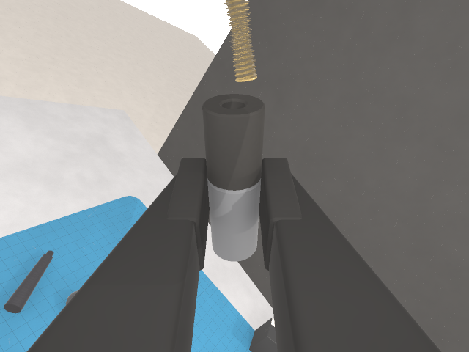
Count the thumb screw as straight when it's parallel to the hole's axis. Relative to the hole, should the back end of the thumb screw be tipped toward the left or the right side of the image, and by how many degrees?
Toward the right side, 8 degrees
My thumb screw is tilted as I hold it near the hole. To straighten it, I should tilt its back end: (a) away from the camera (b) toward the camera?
b
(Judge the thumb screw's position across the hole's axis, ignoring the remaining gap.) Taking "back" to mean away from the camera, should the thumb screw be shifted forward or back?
back
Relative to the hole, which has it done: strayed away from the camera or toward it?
toward
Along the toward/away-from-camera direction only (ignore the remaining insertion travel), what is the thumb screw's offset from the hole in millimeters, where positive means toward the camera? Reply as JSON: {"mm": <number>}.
{"mm": 6}
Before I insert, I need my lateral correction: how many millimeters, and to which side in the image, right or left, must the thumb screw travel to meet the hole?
2 mm, left
